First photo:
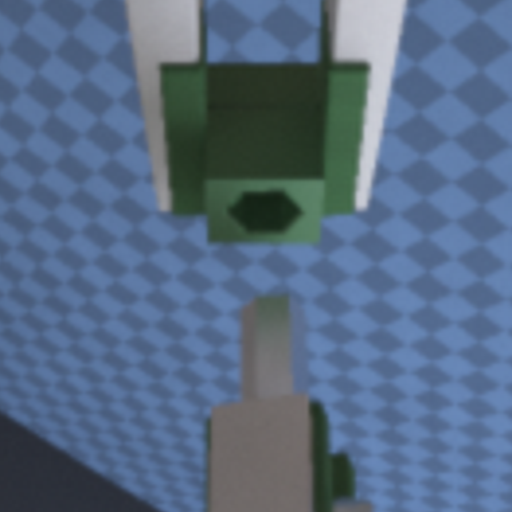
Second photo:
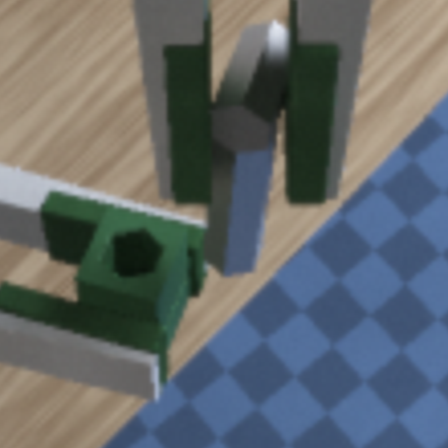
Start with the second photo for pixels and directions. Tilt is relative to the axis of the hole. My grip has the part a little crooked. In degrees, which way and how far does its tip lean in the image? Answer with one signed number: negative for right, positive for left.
2°
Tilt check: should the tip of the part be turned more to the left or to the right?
right
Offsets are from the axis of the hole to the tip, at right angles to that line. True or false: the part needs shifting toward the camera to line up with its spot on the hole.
False
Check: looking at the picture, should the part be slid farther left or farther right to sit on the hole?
Farther left
